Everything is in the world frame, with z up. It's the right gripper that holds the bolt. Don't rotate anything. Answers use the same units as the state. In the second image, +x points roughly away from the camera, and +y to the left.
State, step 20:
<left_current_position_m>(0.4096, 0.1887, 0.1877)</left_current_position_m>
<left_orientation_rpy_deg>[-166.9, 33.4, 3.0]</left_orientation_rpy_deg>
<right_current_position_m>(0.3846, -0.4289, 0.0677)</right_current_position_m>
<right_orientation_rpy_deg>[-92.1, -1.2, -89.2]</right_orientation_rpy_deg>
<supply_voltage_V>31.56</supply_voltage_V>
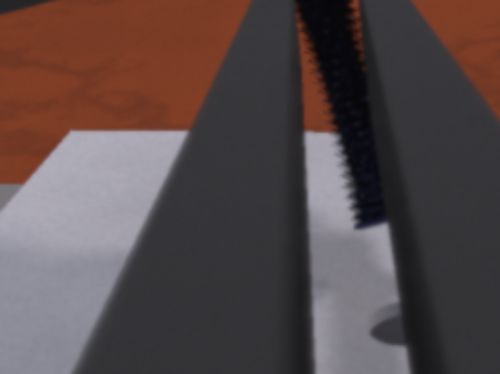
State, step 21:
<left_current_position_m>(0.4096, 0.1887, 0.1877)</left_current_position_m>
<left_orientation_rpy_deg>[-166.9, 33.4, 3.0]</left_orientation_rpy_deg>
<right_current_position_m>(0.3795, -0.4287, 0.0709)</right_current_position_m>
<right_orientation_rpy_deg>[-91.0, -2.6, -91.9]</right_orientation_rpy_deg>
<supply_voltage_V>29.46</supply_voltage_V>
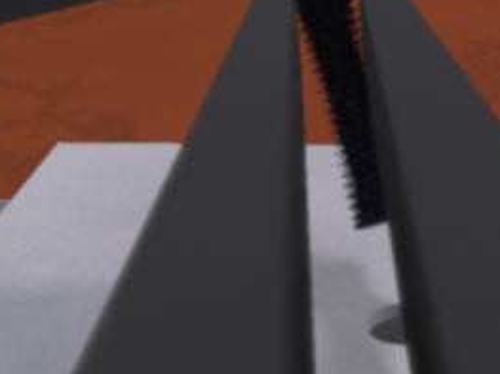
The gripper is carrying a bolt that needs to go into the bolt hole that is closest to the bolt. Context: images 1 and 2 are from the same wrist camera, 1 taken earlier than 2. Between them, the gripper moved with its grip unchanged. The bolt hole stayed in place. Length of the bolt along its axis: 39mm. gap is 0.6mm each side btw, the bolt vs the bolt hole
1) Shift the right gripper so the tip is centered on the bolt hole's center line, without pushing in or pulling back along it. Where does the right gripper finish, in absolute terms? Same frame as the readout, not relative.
(0.3775, -0.4304, 0.0709)
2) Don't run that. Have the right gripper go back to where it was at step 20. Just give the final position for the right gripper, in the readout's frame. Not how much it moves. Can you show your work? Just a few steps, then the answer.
Now at (0.3795, -0.4287, 0.0709)
Move by (0.0051, -0.0002, -0.0032)
x: 0.3795 + 0.0051 = 0.3846
y: -0.4287 - 0.0002 = -0.4289
z: 0.0709 - 0.0032 = 0.0677
Answer: (0.3846, -0.4289, 0.0677)
